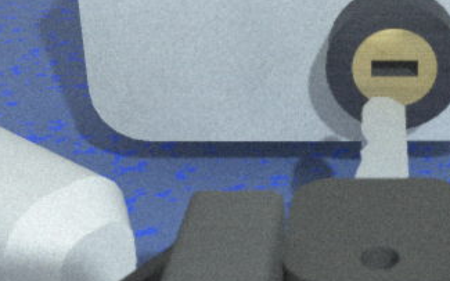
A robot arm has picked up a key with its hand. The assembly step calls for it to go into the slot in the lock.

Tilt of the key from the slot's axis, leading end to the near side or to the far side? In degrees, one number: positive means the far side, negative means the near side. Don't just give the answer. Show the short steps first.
If it were straight, the key would be seen about 26° from end-on
It's seen about 26° from end-on
Its tail end leans 26 - 26 = 0°
Final answer: 0
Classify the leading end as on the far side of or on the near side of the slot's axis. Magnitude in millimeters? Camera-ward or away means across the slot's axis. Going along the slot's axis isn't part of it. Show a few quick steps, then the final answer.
Leading end at (379, 104), slot at (394, 68)
Gap along the axis ≈ 10.3 mm
Pushed straight in, it lands at (379, 74)
Its miss has a component of 5.8 px to the far side
Scale that way ≈ 6.08 px/mm
Offset = 5.8 / 6.08 = 1.0 mm
Final answer: Far side, 1.0 mm
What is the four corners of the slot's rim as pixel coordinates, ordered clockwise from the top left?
(371, 60), (418, 60), (417, 76), (371, 76)
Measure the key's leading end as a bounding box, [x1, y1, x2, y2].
[372, 96, 387, 112]
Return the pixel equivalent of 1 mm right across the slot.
6.6
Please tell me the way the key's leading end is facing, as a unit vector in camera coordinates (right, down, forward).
[-0.01, -0.33, 0.94]
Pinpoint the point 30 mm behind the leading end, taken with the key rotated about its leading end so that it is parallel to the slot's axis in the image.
(379, 225)
